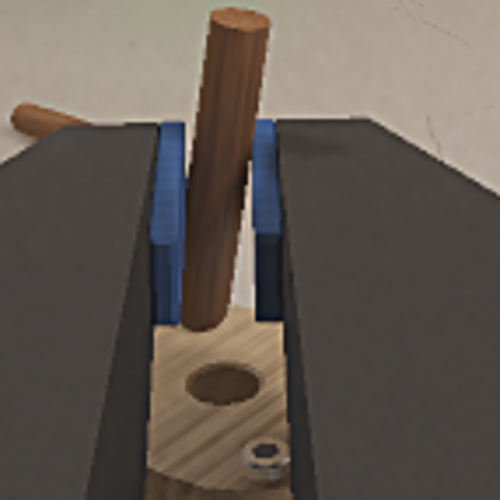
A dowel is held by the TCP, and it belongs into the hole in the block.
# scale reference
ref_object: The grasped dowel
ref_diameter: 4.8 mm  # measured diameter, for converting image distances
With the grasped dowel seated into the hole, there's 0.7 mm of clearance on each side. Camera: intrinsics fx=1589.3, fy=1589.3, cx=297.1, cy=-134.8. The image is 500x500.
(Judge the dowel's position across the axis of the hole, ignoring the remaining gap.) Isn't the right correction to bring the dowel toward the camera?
No
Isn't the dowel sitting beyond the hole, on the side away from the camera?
No
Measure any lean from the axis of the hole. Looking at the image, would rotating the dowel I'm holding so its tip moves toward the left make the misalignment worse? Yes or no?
Yes
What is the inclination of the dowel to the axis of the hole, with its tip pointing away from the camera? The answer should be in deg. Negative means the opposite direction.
2
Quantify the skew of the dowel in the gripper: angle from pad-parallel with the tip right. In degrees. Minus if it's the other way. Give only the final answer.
-8
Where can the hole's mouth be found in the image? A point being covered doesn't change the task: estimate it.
(225, 382)
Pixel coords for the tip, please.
(196, 327)
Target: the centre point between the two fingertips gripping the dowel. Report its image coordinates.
(218, 157)
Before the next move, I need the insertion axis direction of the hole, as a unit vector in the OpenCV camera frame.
[0.02, 0.97, 0.22]
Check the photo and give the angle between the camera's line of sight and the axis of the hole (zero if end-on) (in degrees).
59°
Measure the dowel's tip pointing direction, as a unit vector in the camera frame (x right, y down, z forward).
[-0.14, 0.96, 0.24]
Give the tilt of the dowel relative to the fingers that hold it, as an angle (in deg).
90°
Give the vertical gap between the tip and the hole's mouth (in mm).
6.8 mm
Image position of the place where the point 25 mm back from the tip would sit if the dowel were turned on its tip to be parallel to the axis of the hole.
(185, 36)
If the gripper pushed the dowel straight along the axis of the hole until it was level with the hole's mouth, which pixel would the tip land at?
(199, 402)
